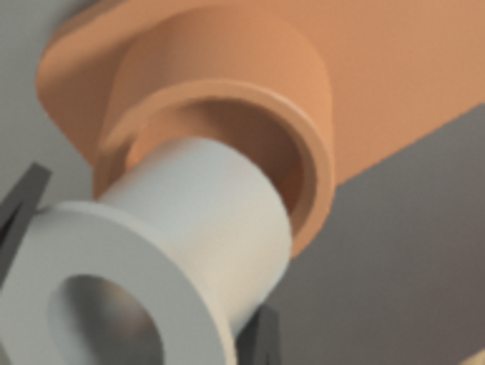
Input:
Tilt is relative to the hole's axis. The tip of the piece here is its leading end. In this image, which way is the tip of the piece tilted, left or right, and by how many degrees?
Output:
Right, 26.9 degrees
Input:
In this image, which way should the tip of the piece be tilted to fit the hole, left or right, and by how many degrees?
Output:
Left, 26.9 degrees
